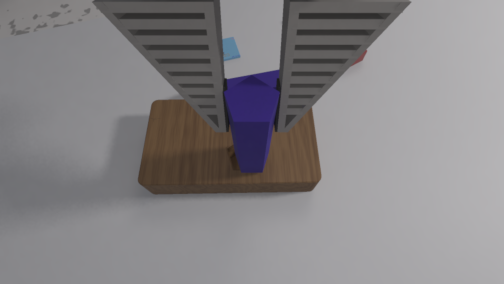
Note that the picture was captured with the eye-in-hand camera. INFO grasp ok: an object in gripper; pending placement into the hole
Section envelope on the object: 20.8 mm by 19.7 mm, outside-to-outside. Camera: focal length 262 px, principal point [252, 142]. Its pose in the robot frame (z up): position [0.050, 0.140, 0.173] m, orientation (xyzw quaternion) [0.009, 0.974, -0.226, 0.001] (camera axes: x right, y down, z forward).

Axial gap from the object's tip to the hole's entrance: 2.8 mm
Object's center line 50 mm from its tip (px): [251, 123]
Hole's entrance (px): [246, 153]
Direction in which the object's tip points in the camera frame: [0.00, 0.37, 0.93]

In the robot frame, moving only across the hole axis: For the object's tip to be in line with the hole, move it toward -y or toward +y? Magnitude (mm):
-y, 4.9 mm
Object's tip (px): [251, 158]

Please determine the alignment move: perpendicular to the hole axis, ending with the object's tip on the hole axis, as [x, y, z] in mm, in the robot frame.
[3.6, -4.9, 0.0]
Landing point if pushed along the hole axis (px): [251, 160]

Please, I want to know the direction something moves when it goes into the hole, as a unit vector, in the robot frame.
[0.00, 0.00, -1.00]

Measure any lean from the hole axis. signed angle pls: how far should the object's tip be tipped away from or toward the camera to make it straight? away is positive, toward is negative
-5°

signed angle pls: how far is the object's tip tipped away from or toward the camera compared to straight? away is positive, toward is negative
+5°

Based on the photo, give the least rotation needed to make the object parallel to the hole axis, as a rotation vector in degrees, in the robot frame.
[5, 0, 0]

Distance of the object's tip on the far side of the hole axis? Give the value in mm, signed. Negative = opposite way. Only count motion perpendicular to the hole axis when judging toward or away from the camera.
-5.0

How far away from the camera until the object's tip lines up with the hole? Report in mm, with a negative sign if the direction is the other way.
5.0
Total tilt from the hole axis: 5°
